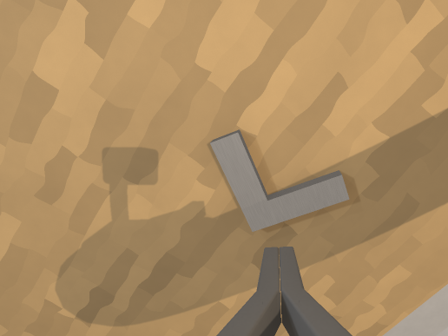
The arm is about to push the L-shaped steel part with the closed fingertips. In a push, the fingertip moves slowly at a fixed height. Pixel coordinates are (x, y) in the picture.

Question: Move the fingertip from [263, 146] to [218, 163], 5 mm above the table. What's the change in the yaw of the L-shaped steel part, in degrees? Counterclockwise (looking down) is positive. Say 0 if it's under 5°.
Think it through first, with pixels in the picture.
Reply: In the picture, it goes mostly left.
The center of mass is at [273, 189].
The push's line passes above the center of mass.
Pushing left, above the center of mass, turns it counterclockwise.
Answer: 30
